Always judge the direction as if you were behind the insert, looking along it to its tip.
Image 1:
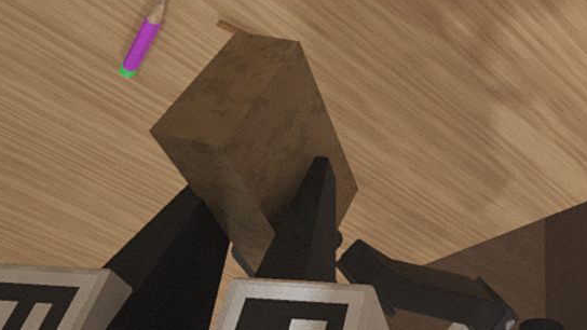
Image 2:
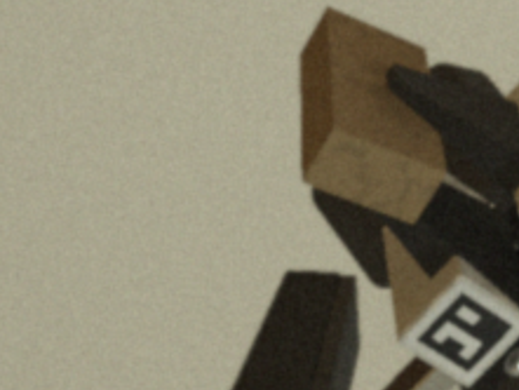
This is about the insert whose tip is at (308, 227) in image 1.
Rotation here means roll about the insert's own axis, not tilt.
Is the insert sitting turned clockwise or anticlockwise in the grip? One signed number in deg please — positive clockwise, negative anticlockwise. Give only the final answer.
12.4
